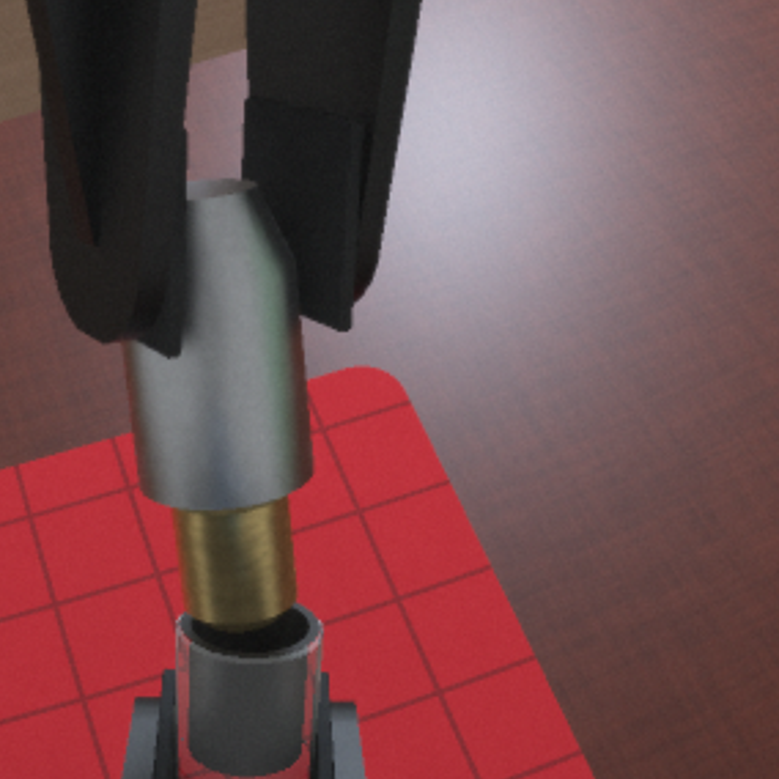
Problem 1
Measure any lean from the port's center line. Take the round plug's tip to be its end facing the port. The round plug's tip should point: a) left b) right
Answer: a

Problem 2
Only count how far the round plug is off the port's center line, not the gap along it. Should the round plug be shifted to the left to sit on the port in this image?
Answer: No

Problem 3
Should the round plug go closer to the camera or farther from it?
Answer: Farther

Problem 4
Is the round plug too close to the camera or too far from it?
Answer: Too close

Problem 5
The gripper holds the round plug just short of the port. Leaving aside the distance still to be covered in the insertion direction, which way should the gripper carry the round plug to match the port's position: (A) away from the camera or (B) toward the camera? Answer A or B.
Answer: A
